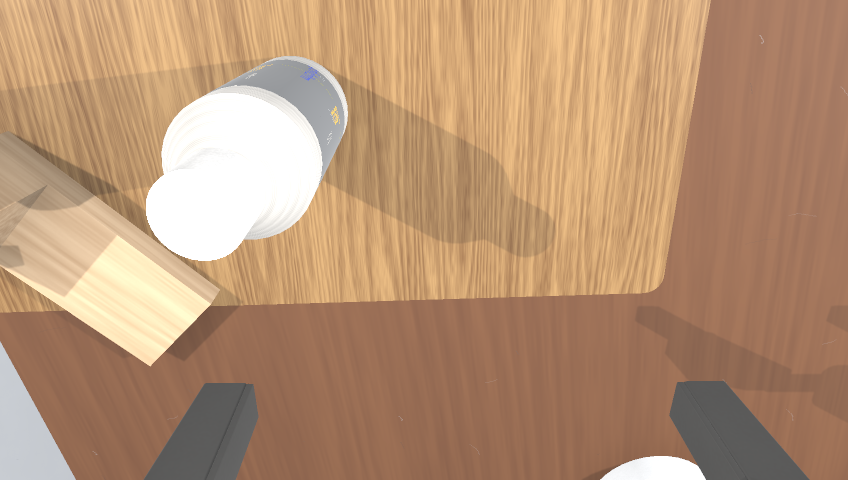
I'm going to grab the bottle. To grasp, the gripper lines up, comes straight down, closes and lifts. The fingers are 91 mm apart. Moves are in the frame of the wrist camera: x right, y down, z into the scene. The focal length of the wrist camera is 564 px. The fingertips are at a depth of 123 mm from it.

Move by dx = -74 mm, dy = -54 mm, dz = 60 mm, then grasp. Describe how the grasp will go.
It's held firmly, and lifts cleanly.

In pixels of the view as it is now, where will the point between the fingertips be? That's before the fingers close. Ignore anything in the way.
(224, 182)

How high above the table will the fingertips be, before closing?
112 mm
